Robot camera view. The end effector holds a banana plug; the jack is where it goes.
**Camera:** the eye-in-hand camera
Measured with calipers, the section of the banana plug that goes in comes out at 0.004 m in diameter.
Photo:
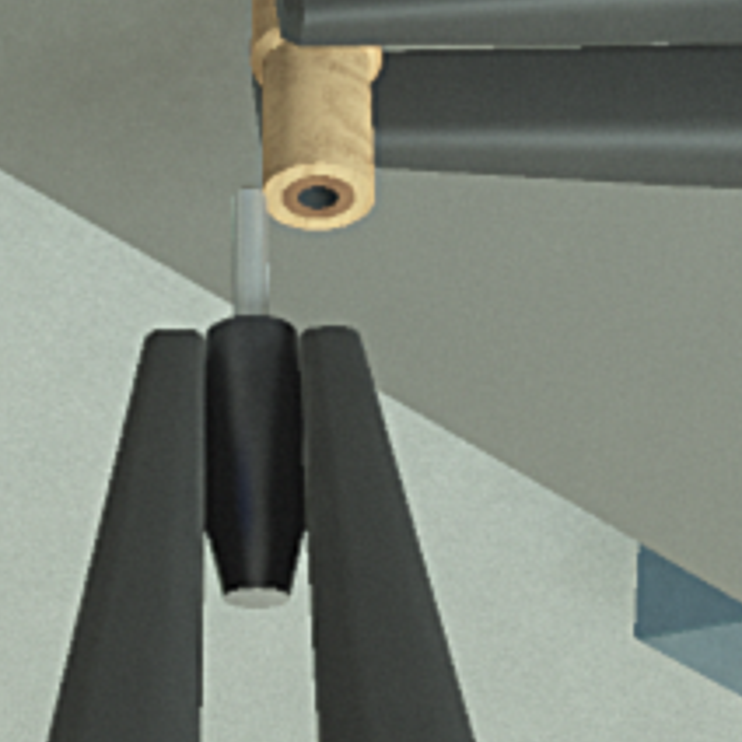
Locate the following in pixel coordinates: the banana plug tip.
[249, 193]
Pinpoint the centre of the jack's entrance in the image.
[318, 197]
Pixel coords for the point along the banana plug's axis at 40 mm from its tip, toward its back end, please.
[255, 535]
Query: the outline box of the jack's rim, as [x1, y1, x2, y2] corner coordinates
[297, 185, 339, 209]
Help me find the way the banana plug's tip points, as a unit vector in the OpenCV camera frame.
[0.01, -0.86, 0.51]
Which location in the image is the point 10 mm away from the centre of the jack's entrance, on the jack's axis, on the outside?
[319, 271]
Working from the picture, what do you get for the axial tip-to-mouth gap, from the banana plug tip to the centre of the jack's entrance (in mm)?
0.2 mm
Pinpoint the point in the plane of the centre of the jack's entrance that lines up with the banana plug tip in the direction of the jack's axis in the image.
[249, 191]
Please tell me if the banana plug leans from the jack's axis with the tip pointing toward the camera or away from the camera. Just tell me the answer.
toward
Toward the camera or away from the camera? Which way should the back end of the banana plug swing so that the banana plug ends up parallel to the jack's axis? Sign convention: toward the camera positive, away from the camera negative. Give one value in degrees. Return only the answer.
4
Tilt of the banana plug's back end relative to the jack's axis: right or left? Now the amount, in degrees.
right, 1°
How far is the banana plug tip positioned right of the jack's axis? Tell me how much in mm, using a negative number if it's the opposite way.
-7.8
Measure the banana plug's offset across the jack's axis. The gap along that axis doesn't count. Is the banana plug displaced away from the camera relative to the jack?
No
